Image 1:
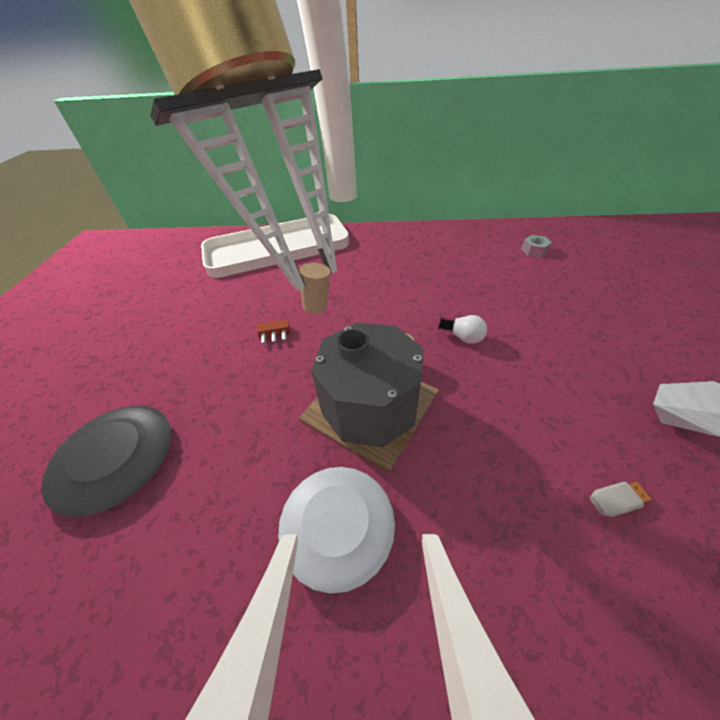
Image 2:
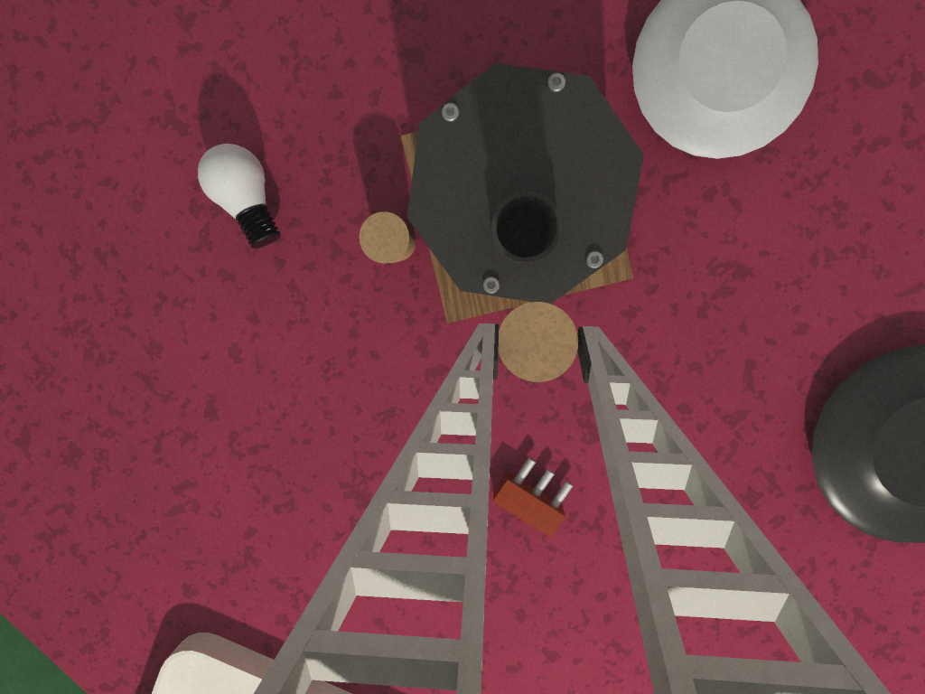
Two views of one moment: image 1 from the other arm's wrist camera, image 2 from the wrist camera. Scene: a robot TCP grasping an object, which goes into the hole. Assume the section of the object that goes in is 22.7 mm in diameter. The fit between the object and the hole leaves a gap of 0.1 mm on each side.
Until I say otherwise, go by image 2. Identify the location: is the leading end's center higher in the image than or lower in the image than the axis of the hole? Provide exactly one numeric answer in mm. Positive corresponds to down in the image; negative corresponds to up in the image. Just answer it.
39.4

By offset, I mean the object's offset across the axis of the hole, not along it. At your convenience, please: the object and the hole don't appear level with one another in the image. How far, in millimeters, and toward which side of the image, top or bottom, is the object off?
Toward the bottom, 39.4 mm

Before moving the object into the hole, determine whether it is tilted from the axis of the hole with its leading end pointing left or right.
right

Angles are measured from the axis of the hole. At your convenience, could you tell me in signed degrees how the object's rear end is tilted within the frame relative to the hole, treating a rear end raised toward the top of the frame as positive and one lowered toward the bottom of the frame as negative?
+2°

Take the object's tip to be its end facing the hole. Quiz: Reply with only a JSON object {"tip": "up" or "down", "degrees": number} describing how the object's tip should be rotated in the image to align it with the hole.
{"tip": "up", "degrees": 2}

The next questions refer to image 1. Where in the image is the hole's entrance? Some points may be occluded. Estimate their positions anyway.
(353, 339)

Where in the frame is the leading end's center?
(314, 306)

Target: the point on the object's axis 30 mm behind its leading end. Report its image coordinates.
(314, 274)

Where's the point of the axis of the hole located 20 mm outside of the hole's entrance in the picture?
(351, 321)

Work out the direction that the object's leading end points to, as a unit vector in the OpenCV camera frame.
[-0.09, 0.72, 0.68]

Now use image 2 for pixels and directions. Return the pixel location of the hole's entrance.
(526, 226)

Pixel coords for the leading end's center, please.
(545, 335)

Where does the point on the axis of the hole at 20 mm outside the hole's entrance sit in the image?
(529, 221)

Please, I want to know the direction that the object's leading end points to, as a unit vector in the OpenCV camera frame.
[0.22, -0.09, 0.97]

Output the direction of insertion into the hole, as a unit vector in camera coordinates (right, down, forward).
[0.07, -0.13, 0.99]

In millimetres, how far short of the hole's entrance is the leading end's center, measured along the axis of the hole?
16.4 mm

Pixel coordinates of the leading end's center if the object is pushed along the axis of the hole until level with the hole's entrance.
(541, 330)

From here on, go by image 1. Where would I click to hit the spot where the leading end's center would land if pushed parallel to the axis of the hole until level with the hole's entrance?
(317, 321)

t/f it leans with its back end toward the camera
false

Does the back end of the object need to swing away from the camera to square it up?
No

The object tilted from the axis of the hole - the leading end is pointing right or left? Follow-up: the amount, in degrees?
left, 9°

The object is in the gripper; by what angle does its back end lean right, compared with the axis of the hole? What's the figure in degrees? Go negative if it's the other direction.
9
